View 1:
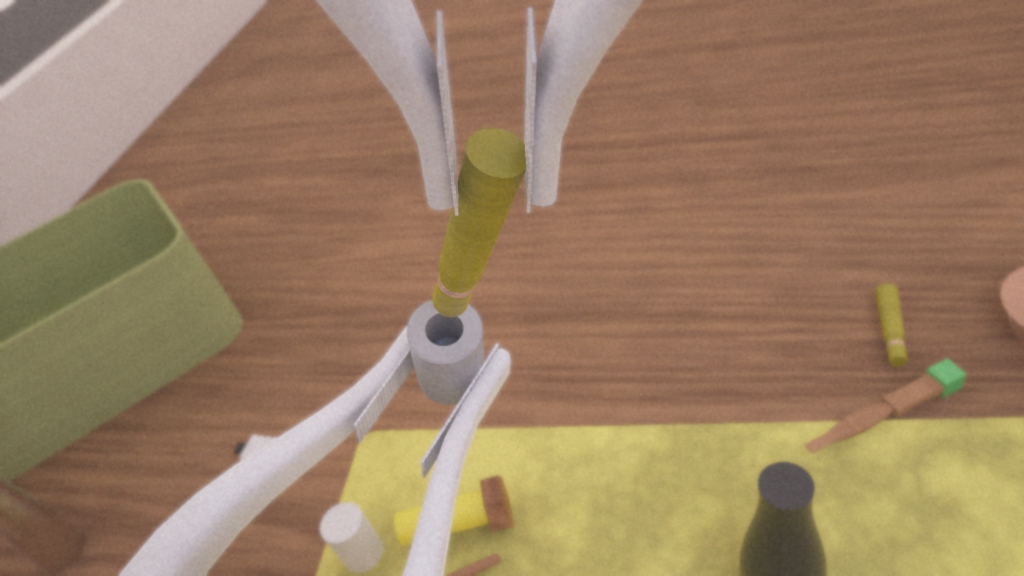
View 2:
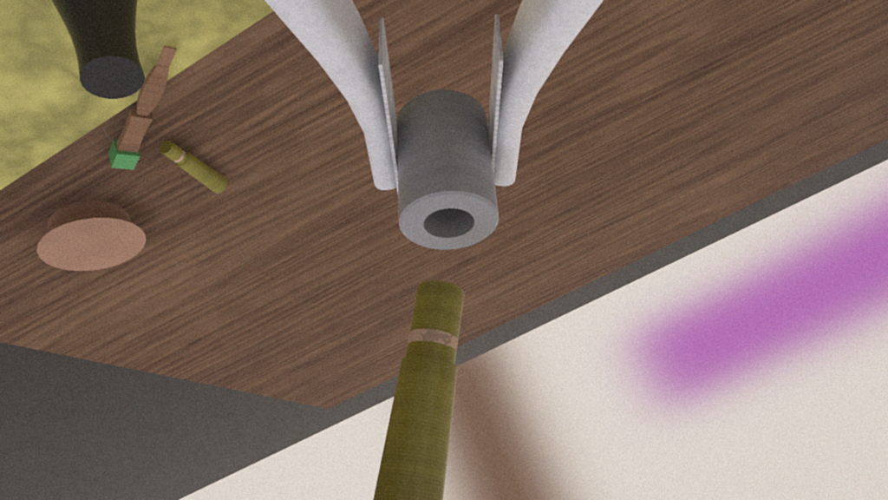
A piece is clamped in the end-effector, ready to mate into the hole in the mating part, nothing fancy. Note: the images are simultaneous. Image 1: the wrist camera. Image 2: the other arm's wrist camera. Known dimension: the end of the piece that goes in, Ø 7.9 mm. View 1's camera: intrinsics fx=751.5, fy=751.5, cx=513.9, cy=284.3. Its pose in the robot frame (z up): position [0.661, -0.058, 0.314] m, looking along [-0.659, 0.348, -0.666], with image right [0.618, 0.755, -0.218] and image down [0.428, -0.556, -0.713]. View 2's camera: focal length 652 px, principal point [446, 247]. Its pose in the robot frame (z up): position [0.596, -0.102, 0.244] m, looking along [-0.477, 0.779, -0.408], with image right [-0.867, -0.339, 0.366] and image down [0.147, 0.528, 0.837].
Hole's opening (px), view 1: [444, 329]
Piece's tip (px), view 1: [449, 302]
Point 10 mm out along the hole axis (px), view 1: [440, 307]
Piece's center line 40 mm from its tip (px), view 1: [487, 185]
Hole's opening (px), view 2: [449, 223]
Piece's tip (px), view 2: [441, 289]
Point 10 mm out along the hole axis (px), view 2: [452, 272]
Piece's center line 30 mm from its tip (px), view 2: [411, 478]
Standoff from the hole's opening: 12.6 mm
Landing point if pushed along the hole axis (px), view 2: [437, 226]
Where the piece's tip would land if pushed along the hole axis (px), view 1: [453, 329]
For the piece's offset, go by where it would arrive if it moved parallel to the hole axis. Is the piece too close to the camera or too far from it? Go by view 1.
Too close
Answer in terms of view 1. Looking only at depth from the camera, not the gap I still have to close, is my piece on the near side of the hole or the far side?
It's on the near side.
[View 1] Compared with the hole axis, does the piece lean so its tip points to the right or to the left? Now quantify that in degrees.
Left, 14°
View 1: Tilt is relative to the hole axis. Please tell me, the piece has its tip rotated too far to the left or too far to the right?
Too far to the left.
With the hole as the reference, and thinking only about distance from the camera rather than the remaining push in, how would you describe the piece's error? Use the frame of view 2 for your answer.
Further from the camera than the target
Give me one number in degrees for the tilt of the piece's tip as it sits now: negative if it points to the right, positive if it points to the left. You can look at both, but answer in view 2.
-12°
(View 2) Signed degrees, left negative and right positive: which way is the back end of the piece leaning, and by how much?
-12°
